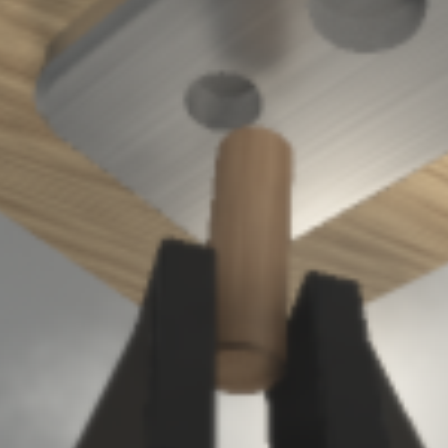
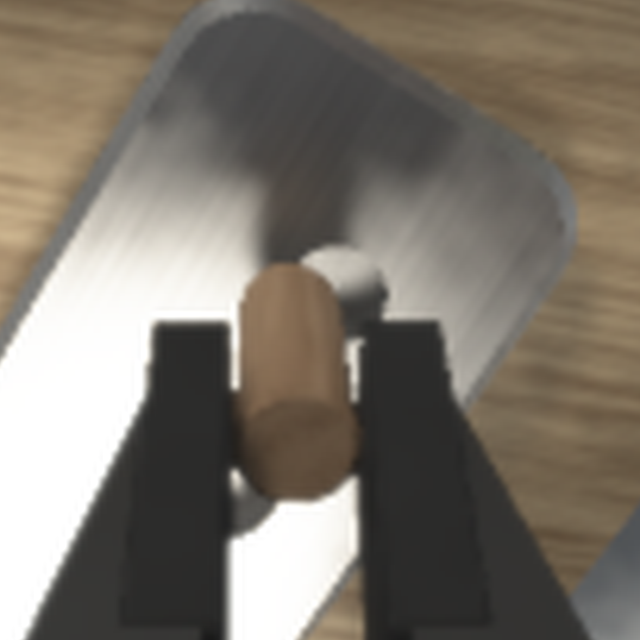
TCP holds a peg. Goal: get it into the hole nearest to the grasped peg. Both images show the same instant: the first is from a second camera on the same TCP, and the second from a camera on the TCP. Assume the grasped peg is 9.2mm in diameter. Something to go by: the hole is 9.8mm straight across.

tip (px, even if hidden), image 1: [255, 151]
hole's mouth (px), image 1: [223, 102]
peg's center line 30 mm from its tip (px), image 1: [240, 349]
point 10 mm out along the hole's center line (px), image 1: [217, 156]
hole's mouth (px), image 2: [337, 296]
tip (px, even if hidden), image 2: [289, 309]
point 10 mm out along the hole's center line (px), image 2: [342, 328]
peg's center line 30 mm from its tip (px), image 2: [296, 434]
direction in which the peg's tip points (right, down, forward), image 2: [0.00, -0.32, 0.95]
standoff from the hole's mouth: 6.6 mm
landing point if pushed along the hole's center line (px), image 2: [288, 288]
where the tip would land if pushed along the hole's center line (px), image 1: [257, 116]

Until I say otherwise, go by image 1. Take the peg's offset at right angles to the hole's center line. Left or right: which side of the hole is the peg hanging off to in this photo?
right

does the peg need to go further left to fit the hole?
yes

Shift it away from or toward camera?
Toward

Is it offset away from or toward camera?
Away

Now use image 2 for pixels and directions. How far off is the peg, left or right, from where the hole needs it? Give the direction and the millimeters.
4.5 mm left
